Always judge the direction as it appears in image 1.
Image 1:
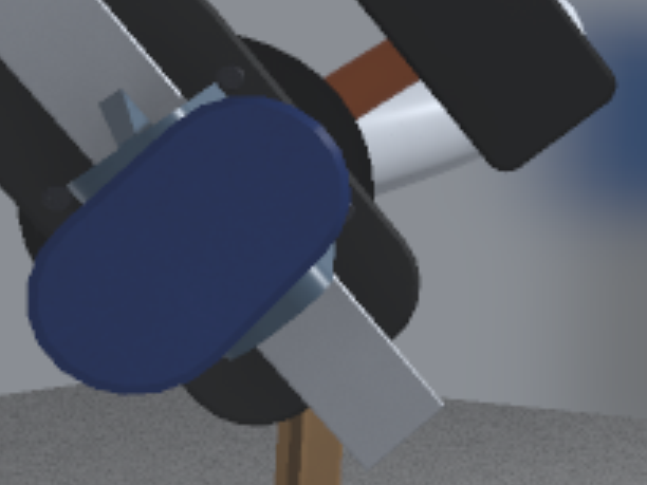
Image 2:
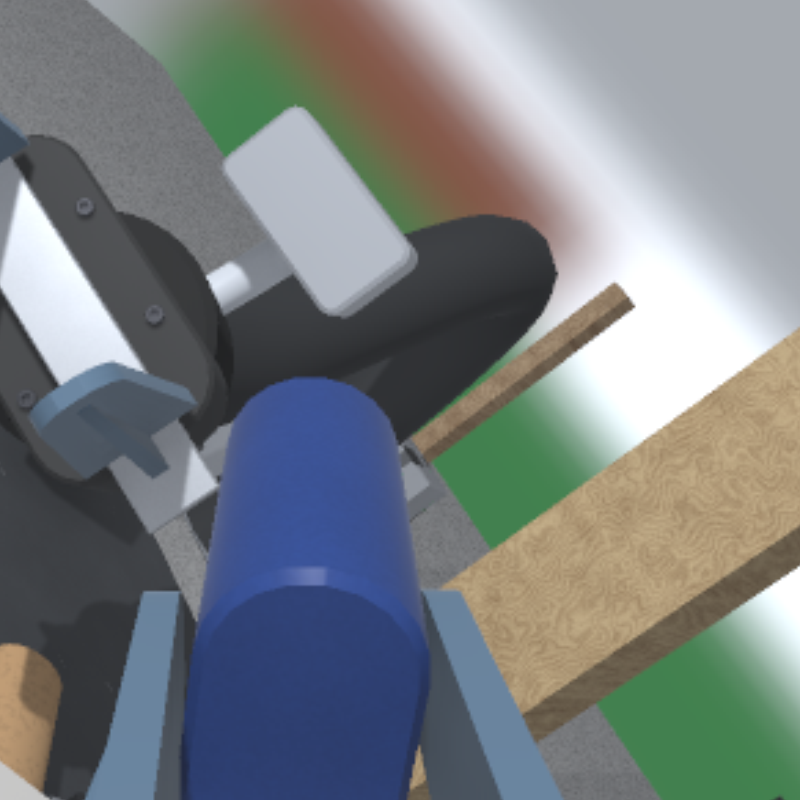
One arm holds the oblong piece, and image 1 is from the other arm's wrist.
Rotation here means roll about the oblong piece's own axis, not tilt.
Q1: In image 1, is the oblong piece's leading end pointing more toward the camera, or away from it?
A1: toward
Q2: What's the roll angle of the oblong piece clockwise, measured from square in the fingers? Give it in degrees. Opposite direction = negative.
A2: -7
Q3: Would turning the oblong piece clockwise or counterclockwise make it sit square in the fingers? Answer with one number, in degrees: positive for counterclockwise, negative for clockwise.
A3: -7
